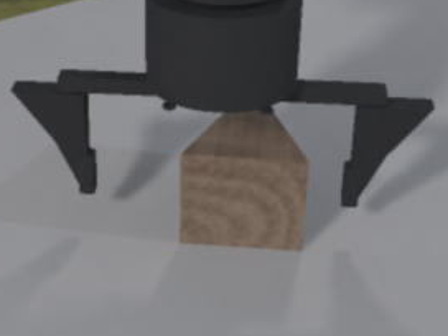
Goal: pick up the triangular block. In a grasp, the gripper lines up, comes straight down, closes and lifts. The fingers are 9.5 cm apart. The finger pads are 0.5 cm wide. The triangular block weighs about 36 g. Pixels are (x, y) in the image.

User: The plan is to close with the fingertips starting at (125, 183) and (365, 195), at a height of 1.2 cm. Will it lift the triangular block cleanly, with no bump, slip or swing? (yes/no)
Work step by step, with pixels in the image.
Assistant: Way in: clear.
The fingers overlap it by 2.7 cm from their tips.
Width at the pads: 3.2 cm
Once gripped, the pads press on it about 20° from head-on.
Weight: about 36 g
Center of mass: (245, 175), 0.2 cm horizontally from the middle of where it's gripped
The pads can hold that.
Answer: yes
